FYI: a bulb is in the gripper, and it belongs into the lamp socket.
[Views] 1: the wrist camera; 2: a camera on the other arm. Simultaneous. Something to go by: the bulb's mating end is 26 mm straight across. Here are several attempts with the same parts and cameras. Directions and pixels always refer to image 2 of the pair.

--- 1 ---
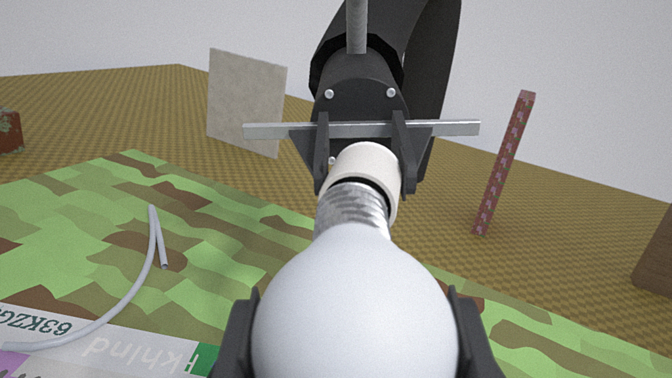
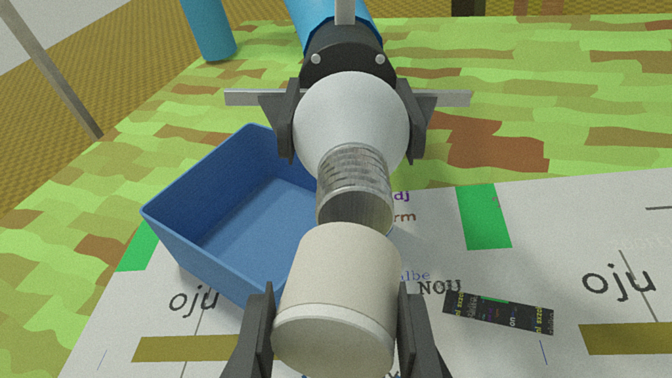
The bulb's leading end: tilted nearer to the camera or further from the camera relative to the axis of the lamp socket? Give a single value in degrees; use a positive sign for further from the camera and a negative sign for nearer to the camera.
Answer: -4
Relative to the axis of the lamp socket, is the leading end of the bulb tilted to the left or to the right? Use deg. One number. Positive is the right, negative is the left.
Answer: 10
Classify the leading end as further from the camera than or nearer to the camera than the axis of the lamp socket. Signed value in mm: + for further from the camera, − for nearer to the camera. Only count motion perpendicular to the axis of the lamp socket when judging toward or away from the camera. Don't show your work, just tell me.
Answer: -5.0
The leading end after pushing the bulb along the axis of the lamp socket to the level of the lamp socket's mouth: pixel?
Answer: (349, 247)

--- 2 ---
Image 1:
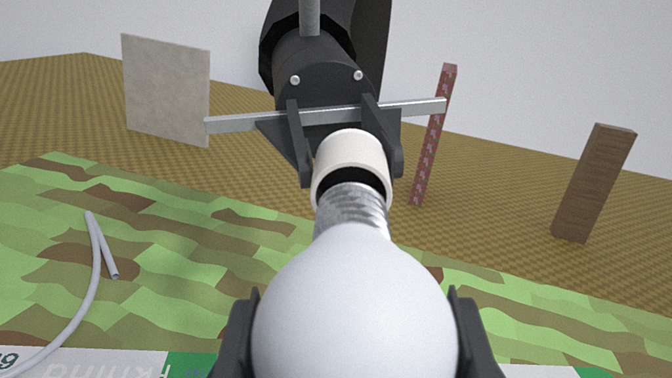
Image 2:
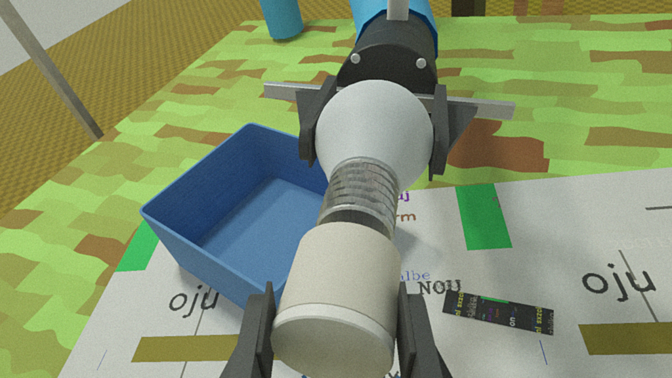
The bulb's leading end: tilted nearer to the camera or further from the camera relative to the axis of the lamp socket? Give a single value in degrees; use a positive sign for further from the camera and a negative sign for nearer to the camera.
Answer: 0
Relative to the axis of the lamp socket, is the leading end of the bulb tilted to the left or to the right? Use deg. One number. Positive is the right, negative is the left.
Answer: 0
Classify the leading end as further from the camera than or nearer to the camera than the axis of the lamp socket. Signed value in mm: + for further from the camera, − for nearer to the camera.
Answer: 0.0
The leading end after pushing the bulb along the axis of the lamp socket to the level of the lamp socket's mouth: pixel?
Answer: (349, 258)

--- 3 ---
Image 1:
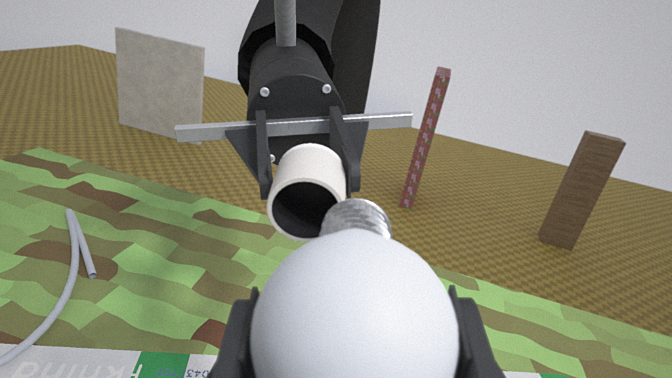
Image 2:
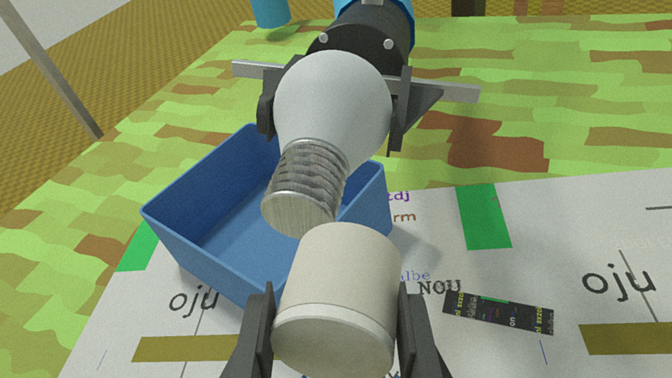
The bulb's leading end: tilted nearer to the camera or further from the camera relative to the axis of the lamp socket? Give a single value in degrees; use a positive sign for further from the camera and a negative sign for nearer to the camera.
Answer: 9
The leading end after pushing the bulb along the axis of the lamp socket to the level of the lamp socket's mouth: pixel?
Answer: (285, 247)

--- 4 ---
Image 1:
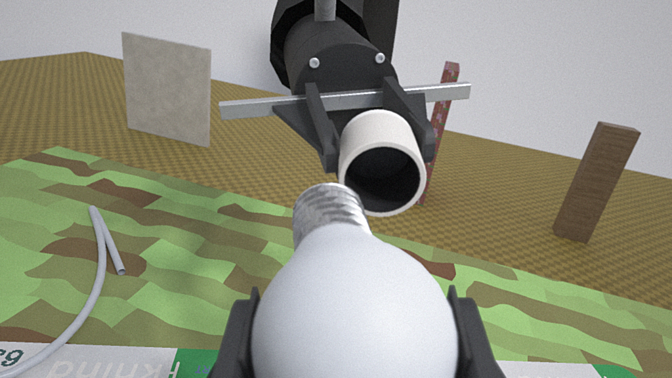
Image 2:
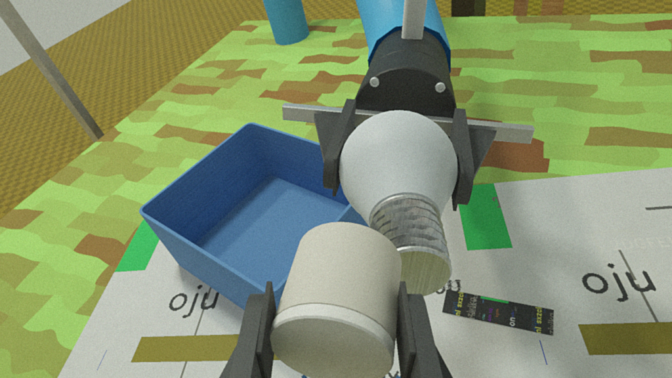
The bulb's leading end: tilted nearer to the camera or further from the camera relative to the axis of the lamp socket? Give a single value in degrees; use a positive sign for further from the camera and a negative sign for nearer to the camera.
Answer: -1
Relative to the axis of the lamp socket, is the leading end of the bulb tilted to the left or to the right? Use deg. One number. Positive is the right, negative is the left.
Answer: 9
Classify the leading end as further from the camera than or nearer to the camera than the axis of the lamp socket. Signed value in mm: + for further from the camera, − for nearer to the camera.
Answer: 9.4
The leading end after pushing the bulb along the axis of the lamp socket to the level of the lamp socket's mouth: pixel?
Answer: (411, 287)

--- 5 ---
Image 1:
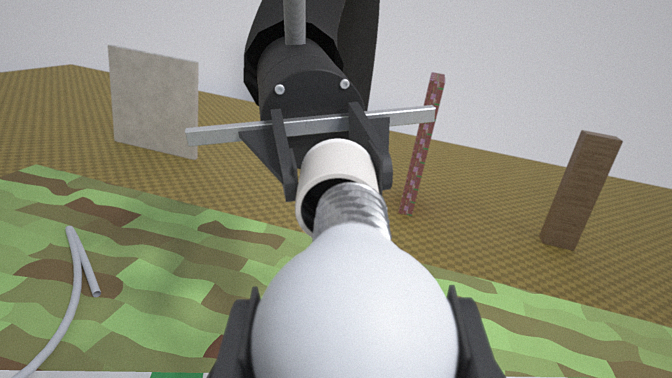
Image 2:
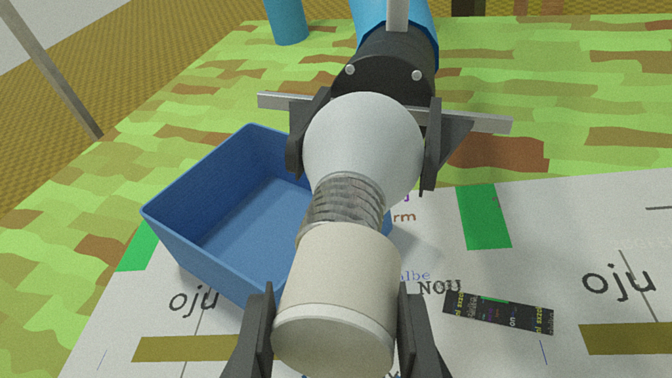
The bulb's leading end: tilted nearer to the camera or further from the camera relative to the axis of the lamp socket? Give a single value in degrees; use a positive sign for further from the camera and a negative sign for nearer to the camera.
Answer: -1
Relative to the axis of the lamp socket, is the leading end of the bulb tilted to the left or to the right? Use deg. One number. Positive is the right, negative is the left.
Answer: -2
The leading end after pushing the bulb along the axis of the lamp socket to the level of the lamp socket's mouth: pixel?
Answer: (333, 256)

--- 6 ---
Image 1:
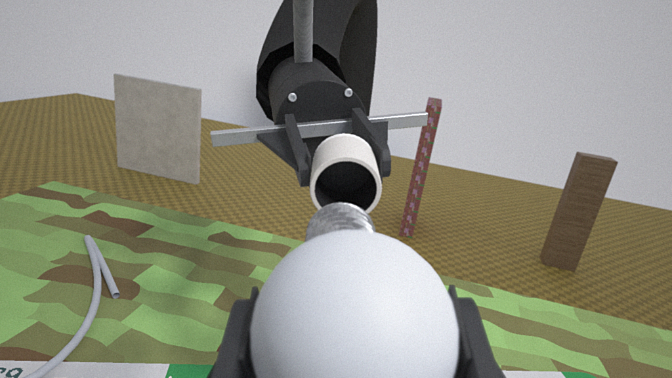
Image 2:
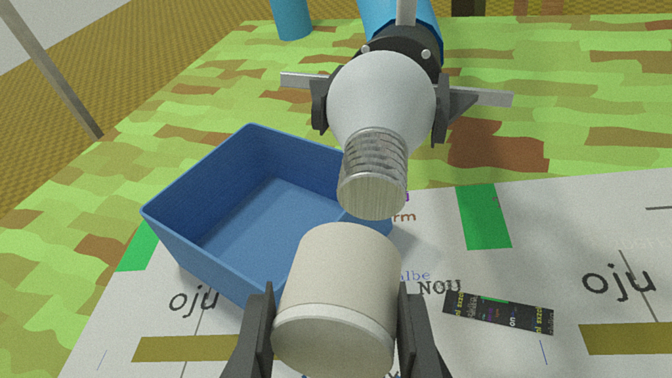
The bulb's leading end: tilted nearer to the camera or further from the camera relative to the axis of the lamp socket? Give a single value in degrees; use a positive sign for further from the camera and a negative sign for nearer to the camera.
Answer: 6
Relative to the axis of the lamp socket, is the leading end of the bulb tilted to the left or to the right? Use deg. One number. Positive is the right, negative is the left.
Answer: 3
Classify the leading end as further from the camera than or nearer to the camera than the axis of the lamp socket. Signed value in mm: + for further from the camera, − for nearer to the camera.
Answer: 2.4
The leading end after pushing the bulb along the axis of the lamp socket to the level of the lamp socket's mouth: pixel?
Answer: (359, 266)
